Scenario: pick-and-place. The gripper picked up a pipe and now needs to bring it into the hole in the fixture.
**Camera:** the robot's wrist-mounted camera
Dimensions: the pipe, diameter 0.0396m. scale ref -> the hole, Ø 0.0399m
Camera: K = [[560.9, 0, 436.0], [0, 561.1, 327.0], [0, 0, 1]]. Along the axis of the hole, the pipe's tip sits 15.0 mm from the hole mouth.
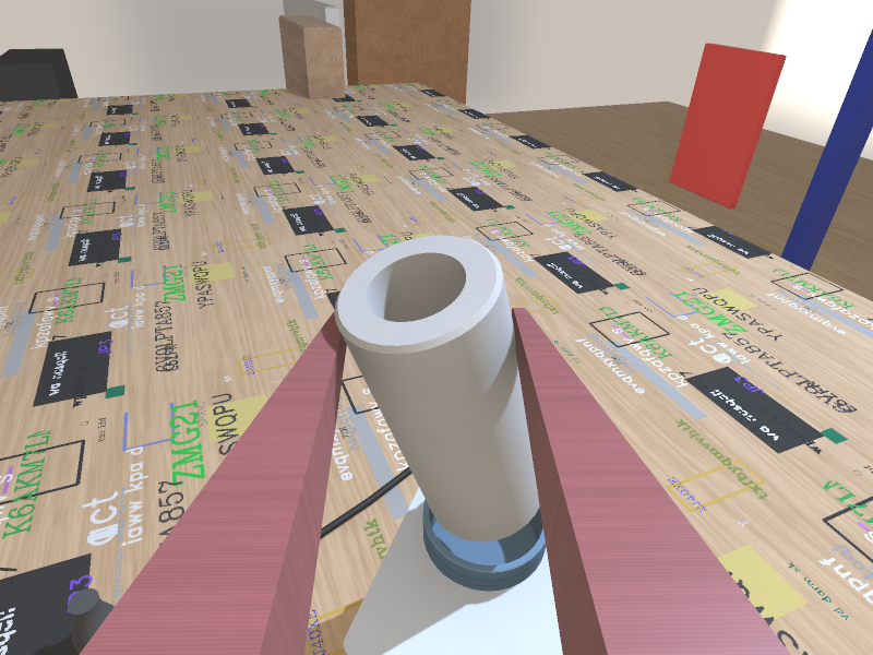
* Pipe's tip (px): (484, 484)
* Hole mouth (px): (486, 511)
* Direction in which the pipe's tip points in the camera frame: [0.24, 0.70, 0.68]
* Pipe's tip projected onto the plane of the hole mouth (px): (482, 510)
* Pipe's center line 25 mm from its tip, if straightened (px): (489, 433)

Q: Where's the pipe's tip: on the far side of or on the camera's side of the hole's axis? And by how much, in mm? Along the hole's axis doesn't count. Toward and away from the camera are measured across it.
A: 0 mm

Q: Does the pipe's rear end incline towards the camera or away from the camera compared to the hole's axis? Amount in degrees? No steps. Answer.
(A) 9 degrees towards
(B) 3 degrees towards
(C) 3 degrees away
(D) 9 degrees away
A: A

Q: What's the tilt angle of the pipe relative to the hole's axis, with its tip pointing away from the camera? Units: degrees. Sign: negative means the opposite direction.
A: 9

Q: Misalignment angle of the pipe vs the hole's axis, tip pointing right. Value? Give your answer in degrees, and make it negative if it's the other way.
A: 13

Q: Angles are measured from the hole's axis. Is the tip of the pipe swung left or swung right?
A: It's swung right.

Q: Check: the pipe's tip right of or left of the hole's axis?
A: Left

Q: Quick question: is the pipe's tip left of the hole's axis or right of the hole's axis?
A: Left
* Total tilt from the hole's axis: 15 degrees
